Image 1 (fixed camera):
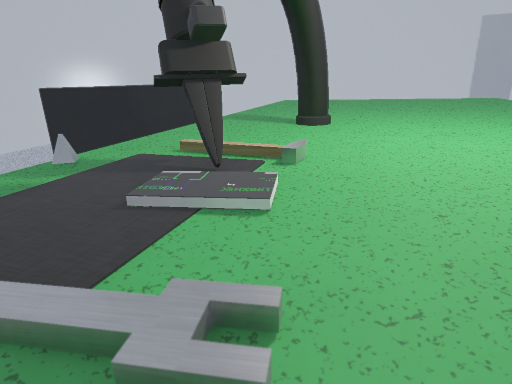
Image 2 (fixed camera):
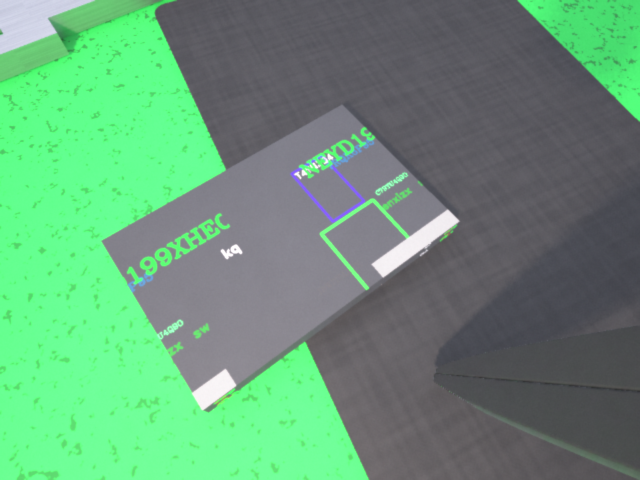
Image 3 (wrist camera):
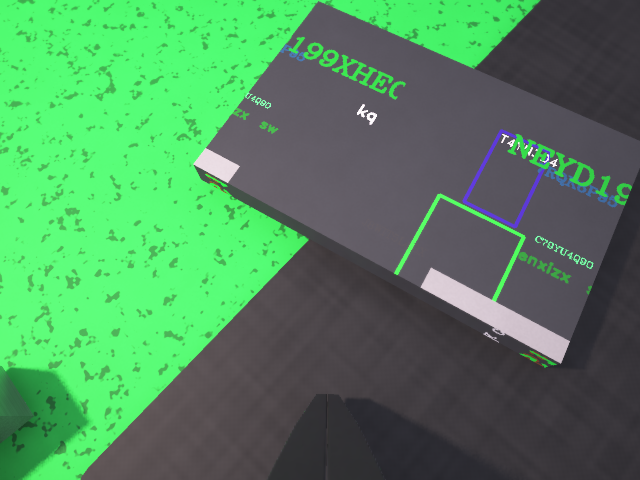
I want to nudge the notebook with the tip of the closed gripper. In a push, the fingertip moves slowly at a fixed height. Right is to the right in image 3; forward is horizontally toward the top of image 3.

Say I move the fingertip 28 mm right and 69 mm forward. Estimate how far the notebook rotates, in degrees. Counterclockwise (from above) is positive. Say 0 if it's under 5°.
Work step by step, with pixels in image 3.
The push goes from (327, 409) to (405, 199).
In image 3, it goes mostly up.
The center of mass is at (418, 162).
The push's line passes through the center of mass.
Pushing up, through the center of mass, slides it with almost no turn.
Answer: 0

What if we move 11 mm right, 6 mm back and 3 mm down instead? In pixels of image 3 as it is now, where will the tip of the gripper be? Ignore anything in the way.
(363, 429)

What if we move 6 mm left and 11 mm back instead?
(307, 448)
